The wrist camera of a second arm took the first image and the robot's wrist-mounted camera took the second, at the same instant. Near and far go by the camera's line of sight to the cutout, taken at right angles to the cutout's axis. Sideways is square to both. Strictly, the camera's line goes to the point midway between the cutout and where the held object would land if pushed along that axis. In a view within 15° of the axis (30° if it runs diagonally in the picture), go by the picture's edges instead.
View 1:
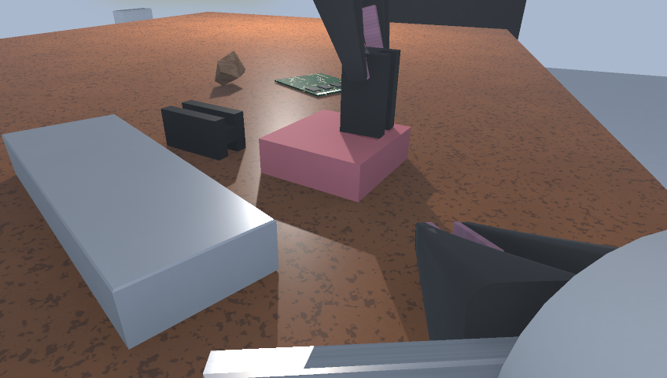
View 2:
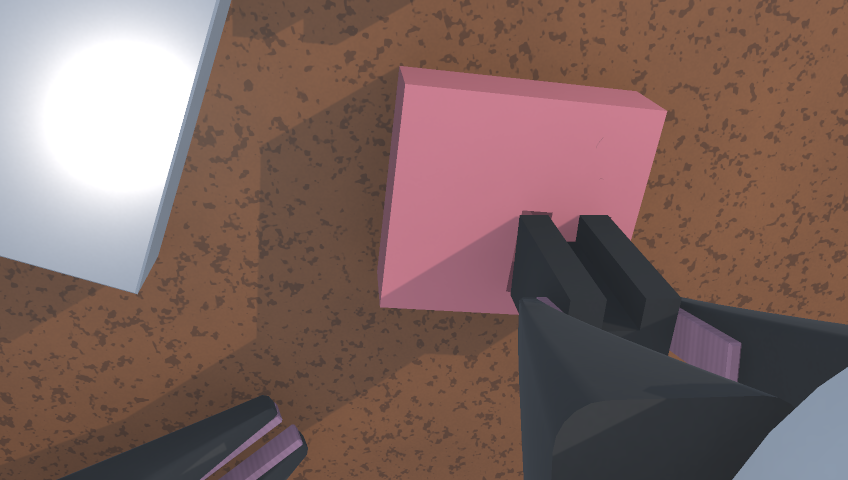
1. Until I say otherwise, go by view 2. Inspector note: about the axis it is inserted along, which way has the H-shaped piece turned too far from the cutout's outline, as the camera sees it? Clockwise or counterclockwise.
counterclockwise
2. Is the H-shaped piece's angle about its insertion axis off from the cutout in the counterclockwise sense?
Yes.
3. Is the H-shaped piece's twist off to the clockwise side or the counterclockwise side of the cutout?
counterclockwise
